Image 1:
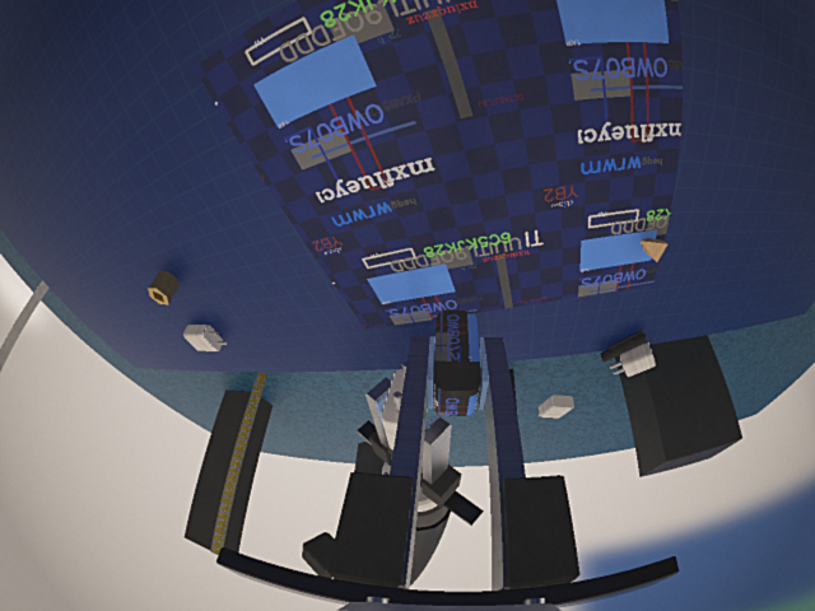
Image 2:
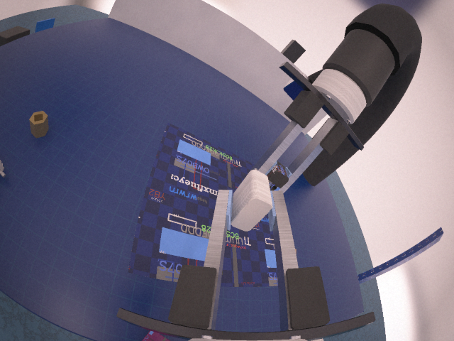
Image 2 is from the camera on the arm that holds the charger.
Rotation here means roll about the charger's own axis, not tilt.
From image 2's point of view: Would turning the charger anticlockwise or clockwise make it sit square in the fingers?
anticlockwise
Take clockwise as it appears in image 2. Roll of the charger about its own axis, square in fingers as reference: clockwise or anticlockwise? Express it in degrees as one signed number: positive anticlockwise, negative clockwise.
-30
